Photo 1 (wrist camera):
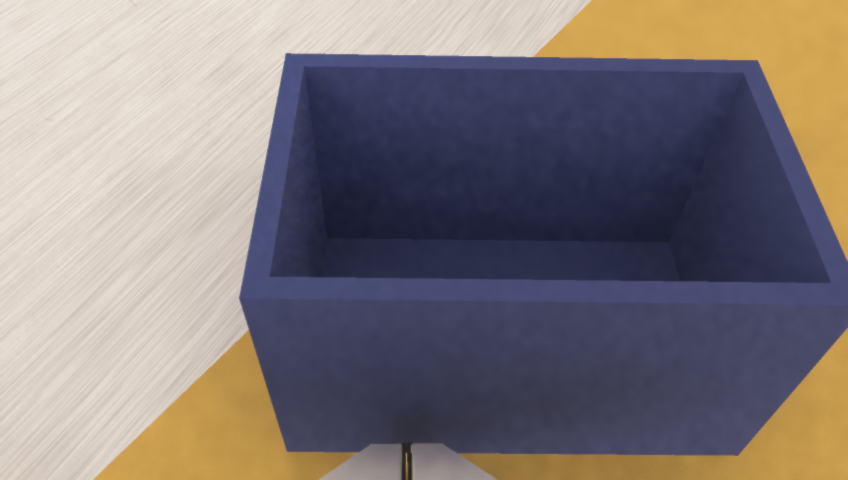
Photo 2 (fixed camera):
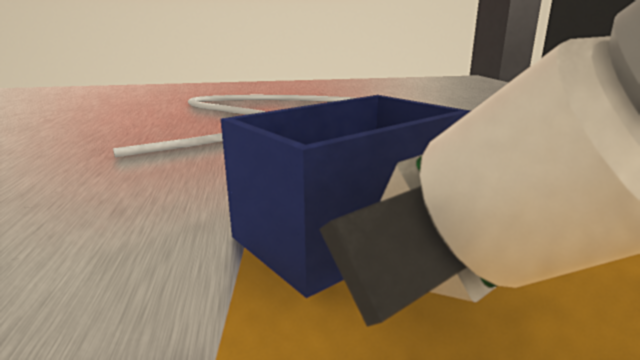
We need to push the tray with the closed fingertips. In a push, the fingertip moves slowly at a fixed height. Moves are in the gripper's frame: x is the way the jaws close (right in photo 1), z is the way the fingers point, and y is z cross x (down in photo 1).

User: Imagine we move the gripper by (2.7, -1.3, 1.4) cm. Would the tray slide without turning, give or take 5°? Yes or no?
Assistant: No

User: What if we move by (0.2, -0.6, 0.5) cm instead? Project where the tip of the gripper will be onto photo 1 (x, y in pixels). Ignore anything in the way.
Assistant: (416, 438)
